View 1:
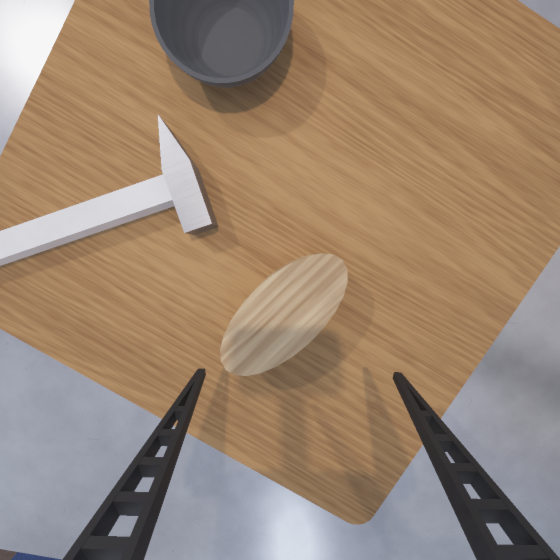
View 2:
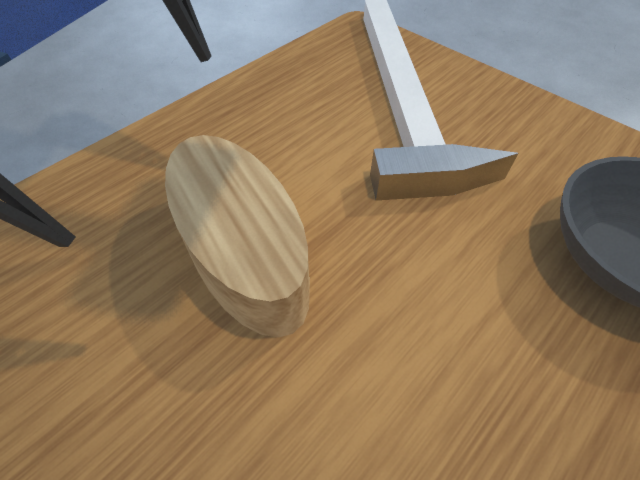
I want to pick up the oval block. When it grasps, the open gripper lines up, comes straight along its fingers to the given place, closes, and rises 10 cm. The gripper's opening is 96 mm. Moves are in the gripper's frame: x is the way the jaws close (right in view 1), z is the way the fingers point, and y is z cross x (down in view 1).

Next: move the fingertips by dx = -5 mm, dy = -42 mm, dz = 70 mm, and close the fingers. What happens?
A finger catches its edge, and pushes it aside.

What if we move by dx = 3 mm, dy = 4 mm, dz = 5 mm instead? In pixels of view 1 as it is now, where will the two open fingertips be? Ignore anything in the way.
(214, 370) and (394, 374)

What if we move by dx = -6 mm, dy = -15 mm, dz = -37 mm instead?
(157, 416) and (423, 421)

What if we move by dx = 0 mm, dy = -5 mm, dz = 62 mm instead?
(228, 302) and (361, 304)

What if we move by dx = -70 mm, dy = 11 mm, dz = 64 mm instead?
(136, 318) and (264, 320)

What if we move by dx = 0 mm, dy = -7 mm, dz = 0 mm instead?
(203, 360) and (396, 364)

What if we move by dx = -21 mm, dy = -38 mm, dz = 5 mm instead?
(153, 301) and (359, 304)
